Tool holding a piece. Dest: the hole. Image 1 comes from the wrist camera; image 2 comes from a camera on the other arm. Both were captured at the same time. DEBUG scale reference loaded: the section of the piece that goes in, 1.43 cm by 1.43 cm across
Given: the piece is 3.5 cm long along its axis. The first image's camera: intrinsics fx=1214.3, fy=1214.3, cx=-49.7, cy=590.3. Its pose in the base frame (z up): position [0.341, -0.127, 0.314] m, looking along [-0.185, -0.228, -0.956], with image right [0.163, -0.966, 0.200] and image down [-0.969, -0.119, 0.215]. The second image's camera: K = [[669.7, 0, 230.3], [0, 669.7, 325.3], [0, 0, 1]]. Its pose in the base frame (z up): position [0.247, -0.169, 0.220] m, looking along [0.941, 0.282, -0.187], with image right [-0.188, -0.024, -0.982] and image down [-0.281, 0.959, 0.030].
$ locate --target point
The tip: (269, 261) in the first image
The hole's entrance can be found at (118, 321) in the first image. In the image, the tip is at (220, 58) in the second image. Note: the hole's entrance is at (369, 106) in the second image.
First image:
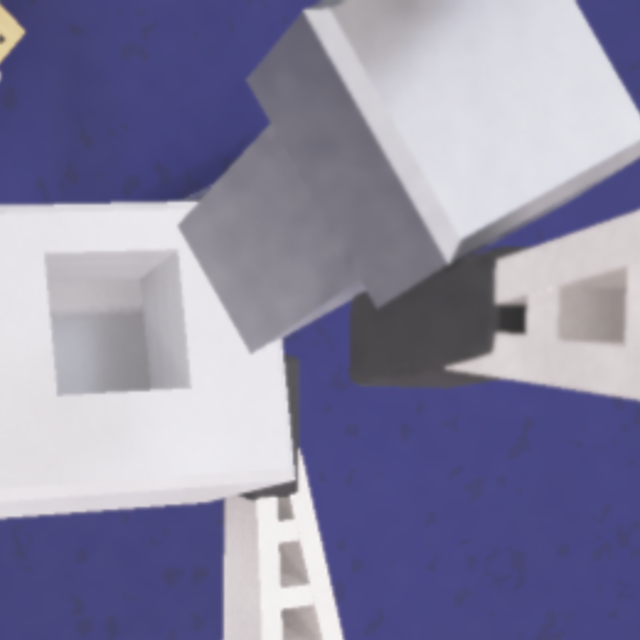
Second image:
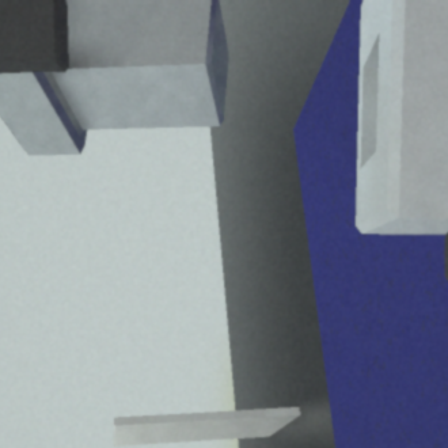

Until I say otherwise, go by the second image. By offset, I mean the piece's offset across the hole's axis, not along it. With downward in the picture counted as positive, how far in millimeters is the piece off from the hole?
-7.0 mm
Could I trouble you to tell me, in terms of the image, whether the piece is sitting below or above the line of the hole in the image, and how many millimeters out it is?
Above, 7.0 mm
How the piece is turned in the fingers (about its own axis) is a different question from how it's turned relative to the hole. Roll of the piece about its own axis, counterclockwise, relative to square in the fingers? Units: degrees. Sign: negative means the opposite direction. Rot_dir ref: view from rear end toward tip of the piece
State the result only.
28
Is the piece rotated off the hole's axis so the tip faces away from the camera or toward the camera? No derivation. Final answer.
toward
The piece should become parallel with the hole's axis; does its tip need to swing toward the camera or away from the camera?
away
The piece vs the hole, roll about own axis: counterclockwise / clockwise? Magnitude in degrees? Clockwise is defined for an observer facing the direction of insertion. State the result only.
24° counterclockwise
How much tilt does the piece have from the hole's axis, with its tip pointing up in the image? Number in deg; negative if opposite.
1
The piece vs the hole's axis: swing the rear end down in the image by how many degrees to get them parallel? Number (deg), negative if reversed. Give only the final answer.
-1
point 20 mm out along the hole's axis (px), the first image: (188, 270)
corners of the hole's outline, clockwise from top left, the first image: (43, 252), (178, 248), (191, 388), (57, 395)
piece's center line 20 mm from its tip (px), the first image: (380, 168)
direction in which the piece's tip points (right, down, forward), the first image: [-0.20, 0.12, 0.97]
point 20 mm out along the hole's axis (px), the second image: (237, 106)
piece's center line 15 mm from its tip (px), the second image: (126, 62)
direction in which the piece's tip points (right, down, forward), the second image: [0.99, 0.02, -0.14]
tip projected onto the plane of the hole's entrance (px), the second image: (370, 57)
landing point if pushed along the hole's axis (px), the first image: (177, 319)
